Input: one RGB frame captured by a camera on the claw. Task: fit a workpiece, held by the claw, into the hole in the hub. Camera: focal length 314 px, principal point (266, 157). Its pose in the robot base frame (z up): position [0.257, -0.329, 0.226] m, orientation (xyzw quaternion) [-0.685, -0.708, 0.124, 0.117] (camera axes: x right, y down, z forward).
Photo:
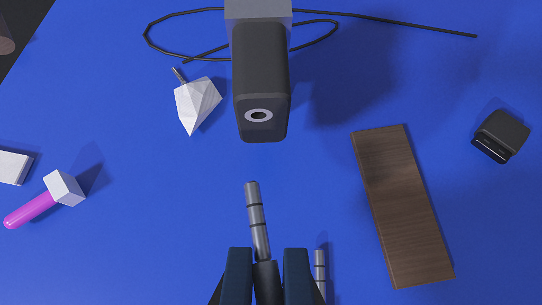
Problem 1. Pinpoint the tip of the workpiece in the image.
(250, 182)
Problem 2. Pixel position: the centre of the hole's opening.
(258, 115)
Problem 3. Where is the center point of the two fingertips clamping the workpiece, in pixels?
(267, 266)
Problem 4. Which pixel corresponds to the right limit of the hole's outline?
(266, 115)
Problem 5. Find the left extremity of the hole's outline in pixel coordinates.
(250, 115)
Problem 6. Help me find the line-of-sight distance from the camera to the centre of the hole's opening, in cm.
13.4 cm
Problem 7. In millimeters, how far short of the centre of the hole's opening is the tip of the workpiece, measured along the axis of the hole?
29.0 mm
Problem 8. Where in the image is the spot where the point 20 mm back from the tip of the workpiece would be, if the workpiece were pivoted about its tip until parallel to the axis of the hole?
(252, 234)
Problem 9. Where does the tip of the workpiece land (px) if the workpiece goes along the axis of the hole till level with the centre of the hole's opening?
(249, 115)
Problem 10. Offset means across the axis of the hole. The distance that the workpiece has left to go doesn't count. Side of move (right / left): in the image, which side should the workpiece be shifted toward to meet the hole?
Right
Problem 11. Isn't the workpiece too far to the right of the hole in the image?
No
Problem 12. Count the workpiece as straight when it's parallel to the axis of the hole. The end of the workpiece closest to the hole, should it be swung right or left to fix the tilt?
It should be swung right.
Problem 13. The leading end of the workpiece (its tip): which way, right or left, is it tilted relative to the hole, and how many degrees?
Left, 7.4°
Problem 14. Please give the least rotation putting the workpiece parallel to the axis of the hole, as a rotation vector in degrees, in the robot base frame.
[0, 0, -7]
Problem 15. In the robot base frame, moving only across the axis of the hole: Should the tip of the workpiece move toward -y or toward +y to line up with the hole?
+y
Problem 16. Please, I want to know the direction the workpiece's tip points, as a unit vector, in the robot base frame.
[-0.98, -0.20, 0.00]
